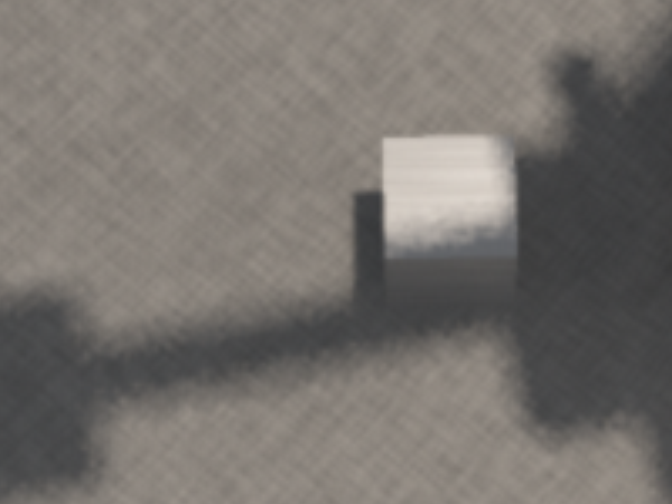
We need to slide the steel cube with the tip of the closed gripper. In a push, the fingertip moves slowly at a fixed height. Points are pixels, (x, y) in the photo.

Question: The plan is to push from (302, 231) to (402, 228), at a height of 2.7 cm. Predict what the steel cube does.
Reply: It slides, and turns counterclockwise by about 10° (seen from above).

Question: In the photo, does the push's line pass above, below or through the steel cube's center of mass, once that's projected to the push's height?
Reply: Below it

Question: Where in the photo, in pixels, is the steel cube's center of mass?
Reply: (449, 222)

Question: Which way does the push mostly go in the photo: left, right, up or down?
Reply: right
